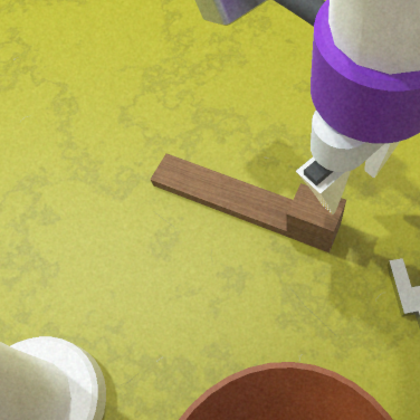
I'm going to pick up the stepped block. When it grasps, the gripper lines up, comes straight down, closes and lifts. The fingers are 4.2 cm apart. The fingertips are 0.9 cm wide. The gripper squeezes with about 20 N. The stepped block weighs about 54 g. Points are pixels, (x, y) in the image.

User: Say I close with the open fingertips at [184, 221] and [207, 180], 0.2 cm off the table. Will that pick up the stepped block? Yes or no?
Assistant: No
